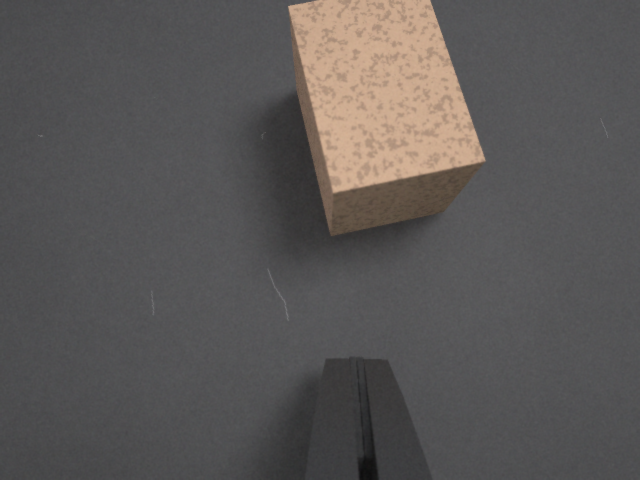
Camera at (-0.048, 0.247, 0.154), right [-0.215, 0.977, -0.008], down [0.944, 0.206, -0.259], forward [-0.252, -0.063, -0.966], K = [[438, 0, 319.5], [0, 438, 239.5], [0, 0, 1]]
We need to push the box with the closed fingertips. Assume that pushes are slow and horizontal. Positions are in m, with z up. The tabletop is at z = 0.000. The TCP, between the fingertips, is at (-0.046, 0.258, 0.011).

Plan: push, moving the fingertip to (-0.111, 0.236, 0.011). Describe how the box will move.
It slides, and turns clockwise by about 20° (seen from above).

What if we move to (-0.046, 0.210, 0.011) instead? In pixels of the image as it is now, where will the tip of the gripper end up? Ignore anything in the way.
(209, 337)

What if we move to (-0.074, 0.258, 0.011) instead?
(372, 283)
